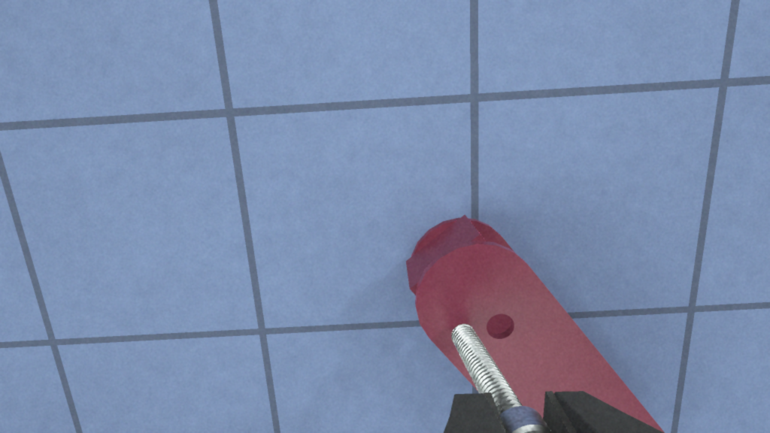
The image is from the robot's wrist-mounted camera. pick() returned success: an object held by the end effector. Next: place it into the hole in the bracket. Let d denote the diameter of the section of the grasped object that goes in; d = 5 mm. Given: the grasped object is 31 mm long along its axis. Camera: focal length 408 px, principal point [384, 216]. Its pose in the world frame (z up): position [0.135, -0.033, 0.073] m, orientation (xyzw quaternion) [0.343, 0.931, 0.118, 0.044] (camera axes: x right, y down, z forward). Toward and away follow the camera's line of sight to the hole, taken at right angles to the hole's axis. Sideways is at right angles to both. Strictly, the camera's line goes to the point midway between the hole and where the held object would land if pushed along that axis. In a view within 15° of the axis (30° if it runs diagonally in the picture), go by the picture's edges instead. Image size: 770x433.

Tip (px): [462, 334]
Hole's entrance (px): [500, 326]
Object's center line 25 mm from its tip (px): [513, 422]
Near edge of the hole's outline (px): [495, 315]
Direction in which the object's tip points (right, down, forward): [-0.11, -0.23, 0.97]
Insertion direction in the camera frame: [0.00, -0.25, 0.97]
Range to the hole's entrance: 9.2 cm
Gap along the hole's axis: 2.2 mm
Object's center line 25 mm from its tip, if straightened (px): [494, 425]
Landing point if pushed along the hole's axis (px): [460, 328]
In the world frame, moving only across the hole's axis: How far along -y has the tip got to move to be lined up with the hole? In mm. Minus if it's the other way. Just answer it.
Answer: -5.0
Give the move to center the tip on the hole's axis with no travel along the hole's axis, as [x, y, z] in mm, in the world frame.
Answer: [-6.7, 5.0, 0.0]
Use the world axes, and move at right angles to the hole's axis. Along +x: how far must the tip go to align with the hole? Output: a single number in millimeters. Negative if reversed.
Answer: -6.7
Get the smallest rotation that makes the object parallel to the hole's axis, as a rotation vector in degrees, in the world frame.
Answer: [3, 6, 0]
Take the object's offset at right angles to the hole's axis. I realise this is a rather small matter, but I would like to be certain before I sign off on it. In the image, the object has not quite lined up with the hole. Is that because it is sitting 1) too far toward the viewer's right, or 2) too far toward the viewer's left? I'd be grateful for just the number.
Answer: 2
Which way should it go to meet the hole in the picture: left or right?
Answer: Right
